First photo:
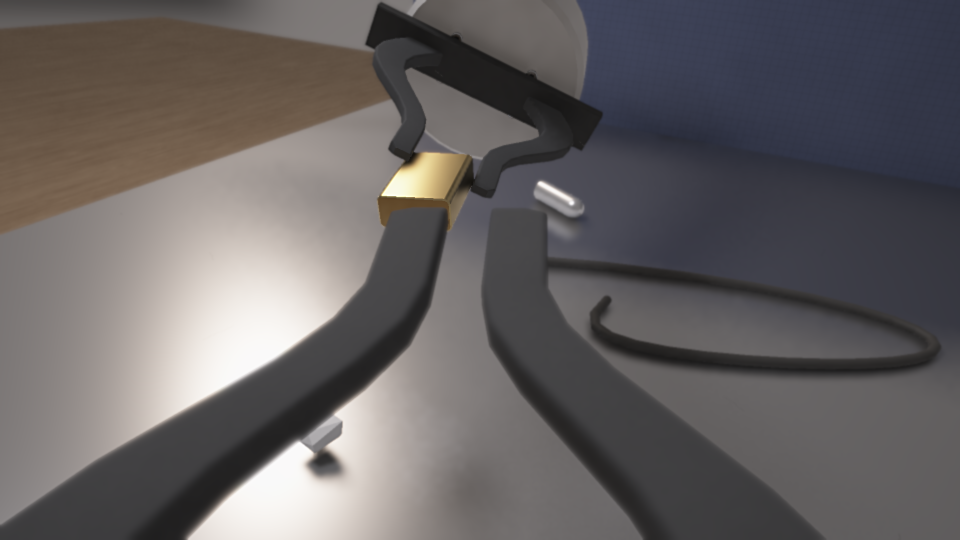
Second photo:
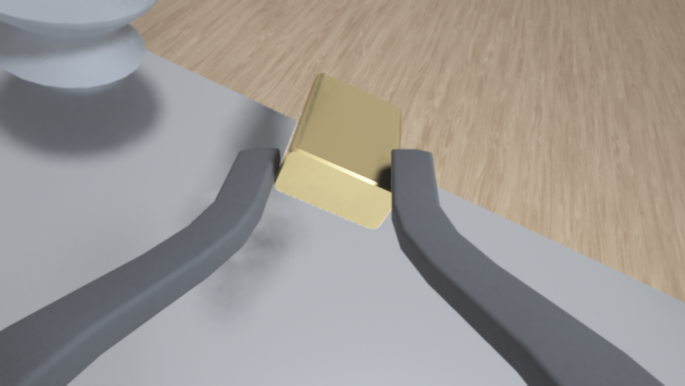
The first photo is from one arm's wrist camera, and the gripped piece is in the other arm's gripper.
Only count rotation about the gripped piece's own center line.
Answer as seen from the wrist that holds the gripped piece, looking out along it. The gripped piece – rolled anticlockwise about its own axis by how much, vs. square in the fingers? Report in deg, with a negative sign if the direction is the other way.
-26

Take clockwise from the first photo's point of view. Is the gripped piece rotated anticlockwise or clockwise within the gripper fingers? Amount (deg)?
anticlockwise, 26°

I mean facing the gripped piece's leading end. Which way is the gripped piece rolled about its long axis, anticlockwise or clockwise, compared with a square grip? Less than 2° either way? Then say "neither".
anticlockwise

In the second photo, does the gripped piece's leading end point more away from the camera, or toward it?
away
